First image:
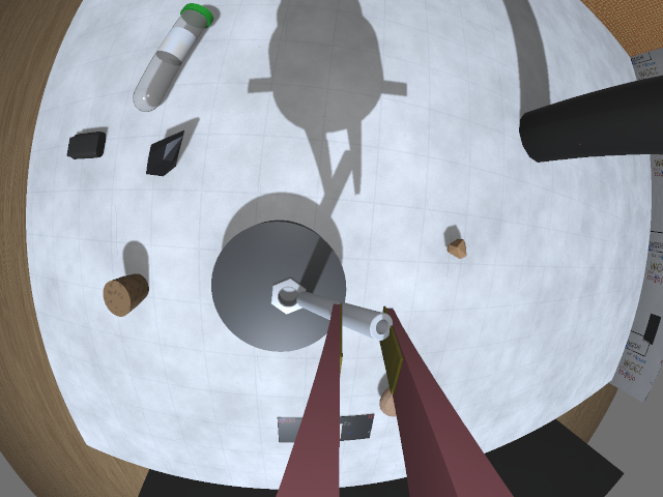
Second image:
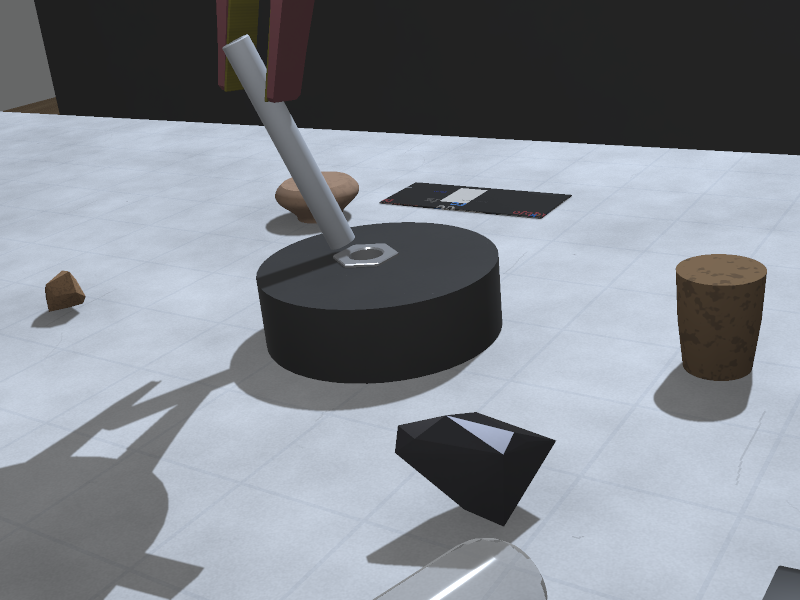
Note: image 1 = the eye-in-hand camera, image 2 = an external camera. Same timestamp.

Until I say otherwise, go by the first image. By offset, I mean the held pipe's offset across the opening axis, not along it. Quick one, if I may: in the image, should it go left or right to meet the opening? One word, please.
left
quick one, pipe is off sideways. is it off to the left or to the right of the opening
to the right
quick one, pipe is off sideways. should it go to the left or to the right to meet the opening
to the left
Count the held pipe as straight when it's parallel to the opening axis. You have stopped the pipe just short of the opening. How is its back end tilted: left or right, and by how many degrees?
Right, 18°
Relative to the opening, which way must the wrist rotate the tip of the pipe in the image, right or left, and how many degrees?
Right, 18 degrees
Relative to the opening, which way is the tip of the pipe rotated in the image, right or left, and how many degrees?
Left, 18 degrees
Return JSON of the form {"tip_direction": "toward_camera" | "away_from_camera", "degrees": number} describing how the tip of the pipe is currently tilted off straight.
{"tip_direction": "away_from_camera", "degrees": 11}
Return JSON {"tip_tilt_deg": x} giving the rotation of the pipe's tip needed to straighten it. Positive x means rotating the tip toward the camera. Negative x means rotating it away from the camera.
{"tip_tilt_deg": 11}
